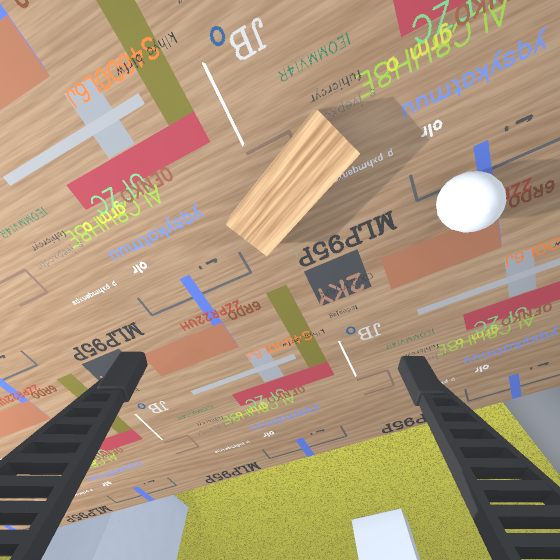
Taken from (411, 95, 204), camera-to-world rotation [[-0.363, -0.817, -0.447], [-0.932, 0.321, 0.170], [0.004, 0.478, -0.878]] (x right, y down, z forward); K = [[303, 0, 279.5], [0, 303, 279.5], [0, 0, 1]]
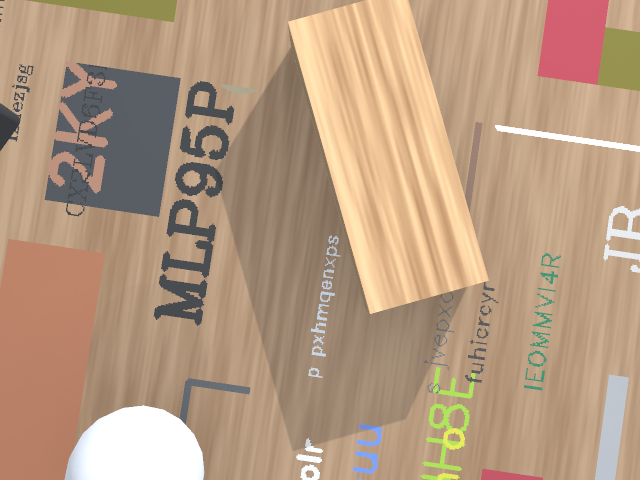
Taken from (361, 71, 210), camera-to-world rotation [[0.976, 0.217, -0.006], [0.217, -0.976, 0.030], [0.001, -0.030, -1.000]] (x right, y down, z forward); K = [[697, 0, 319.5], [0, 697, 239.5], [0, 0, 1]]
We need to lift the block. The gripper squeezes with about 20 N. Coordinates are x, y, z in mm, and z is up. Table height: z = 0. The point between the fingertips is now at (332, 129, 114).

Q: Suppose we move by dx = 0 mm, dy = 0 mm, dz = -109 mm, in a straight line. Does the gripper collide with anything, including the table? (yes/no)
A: no
